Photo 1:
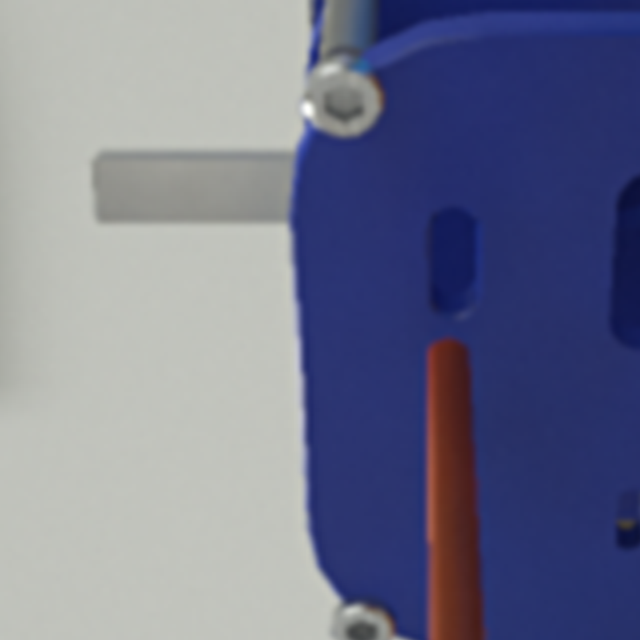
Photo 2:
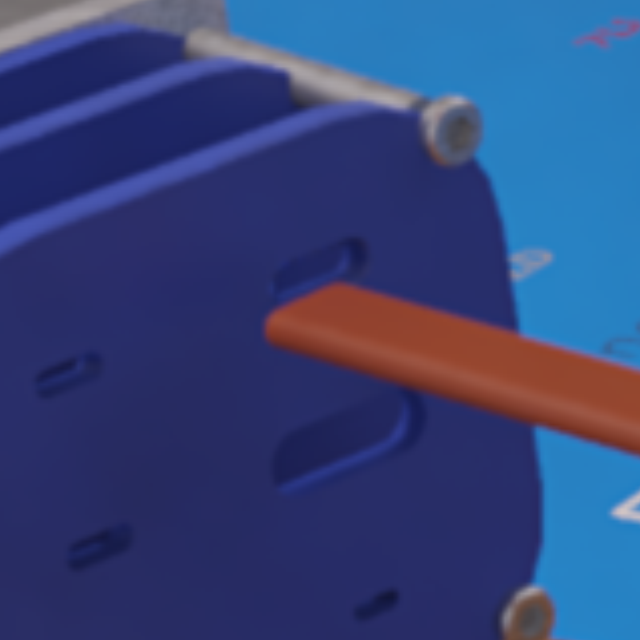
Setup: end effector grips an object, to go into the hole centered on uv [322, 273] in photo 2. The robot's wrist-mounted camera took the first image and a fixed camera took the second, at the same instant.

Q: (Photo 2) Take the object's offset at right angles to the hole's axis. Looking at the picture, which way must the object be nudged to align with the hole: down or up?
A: Up

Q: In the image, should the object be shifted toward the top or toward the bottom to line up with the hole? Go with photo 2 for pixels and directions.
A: Toward the top

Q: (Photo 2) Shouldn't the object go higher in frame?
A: Yes

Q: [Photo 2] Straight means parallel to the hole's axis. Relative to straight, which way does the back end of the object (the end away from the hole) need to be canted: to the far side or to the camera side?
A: Camera side

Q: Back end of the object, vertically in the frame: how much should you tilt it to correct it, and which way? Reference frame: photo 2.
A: 3°, down

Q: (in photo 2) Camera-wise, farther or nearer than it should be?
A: Nearer

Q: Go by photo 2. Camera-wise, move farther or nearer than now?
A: Farther

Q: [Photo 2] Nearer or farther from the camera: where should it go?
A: farther
